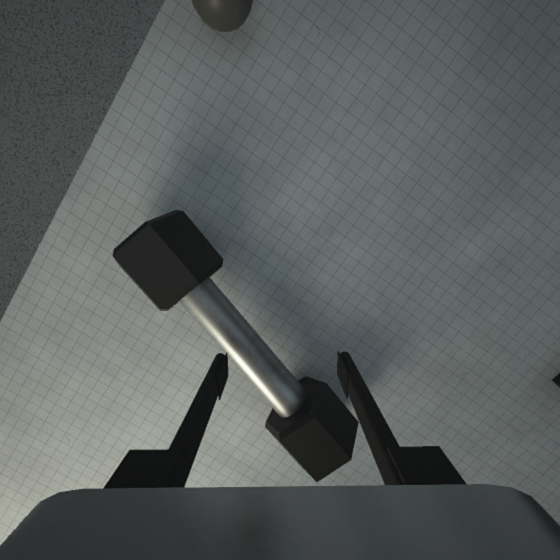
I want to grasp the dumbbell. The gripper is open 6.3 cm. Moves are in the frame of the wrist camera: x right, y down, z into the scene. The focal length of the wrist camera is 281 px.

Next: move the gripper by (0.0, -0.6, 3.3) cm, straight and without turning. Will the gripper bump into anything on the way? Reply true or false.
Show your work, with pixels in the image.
Path of the gripper's tip: (282, 363) to (282, 340)
Height above the table: 4.4 cm to 1.1 cm
After 1.0 cm, a finger hits the dumbbell at (230, 345).
Answer: true

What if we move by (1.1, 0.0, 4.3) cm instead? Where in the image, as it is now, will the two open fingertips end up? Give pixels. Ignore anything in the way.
(253, 346) and (339, 345)

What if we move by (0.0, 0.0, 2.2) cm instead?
(234, 353) and (330, 352)
